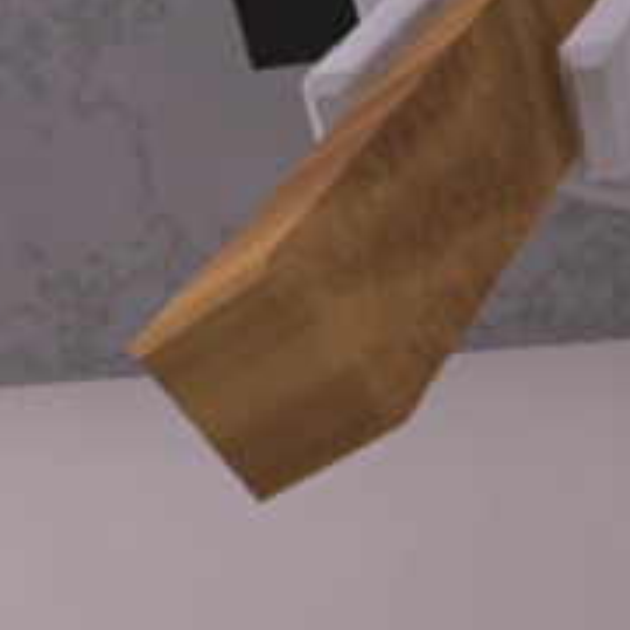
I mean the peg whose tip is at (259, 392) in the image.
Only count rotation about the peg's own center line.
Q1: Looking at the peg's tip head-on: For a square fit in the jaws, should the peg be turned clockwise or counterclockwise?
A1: Clockwise
